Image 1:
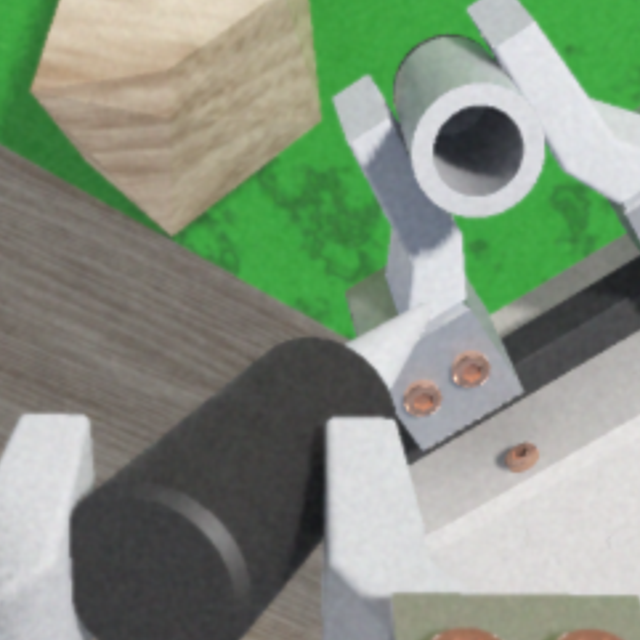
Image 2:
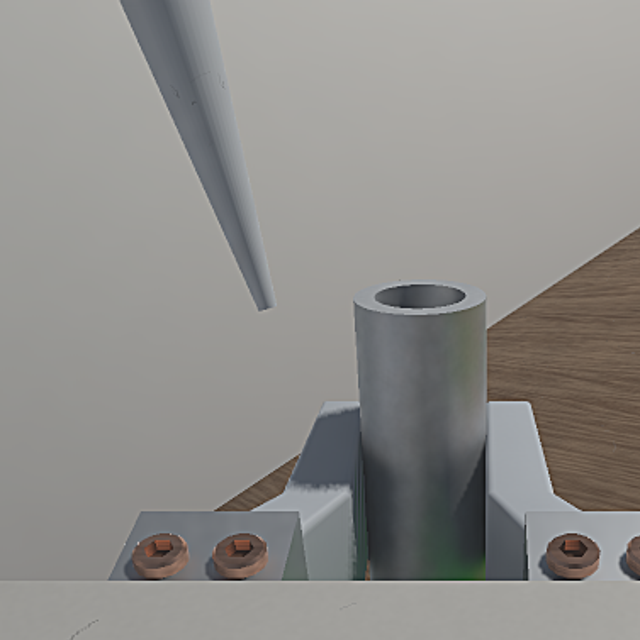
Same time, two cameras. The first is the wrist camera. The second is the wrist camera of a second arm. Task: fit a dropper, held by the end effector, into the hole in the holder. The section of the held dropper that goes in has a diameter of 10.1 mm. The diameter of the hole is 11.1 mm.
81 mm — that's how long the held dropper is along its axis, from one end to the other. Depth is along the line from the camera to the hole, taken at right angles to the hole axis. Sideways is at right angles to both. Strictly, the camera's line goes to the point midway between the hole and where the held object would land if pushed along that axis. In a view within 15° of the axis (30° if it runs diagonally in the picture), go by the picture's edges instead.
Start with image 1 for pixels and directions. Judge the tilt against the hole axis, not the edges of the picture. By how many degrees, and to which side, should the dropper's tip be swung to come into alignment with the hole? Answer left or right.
18 degrees, left

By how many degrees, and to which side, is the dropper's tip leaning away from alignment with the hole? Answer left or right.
18 degrees, right

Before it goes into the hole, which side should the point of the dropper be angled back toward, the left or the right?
It should be angled back toward the left.

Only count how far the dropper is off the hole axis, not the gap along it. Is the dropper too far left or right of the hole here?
left

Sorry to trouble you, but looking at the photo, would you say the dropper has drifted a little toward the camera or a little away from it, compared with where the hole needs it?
away

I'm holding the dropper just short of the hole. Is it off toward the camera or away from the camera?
It's off away from the camera.

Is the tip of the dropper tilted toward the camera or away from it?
away
